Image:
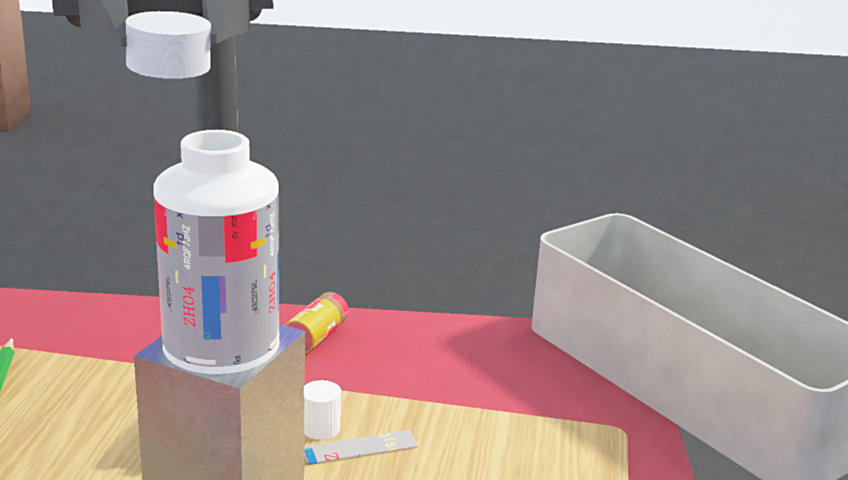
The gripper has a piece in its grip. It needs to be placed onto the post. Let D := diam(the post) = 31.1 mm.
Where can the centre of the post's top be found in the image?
(214, 141)
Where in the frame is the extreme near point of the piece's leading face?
(168, 78)
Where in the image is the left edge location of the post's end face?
(182, 141)
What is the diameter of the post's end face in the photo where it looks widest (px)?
65 px
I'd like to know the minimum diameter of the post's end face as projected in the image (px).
22 px
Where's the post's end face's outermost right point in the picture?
(247, 140)
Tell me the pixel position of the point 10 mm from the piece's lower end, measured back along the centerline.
(168, 44)
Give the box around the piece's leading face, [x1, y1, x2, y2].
[126, 54, 209, 78]
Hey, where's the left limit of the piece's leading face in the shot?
(126, 64)
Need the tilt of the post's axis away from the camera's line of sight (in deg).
70°
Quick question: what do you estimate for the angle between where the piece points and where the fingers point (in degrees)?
91°
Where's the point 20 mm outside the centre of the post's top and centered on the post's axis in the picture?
(213, 100)
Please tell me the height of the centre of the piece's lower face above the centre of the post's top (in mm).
37 mm
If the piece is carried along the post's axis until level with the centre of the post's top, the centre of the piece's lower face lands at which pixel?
(172, 142)
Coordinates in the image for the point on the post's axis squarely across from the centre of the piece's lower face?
(212, 65)
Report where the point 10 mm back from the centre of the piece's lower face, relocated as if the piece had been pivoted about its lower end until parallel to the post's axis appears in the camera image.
(167, 44)
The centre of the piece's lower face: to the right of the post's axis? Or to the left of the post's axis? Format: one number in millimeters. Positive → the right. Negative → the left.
-19
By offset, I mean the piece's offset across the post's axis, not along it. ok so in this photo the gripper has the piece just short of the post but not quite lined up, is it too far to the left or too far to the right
too far to the left
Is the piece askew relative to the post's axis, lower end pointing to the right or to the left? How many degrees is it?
left, 3°
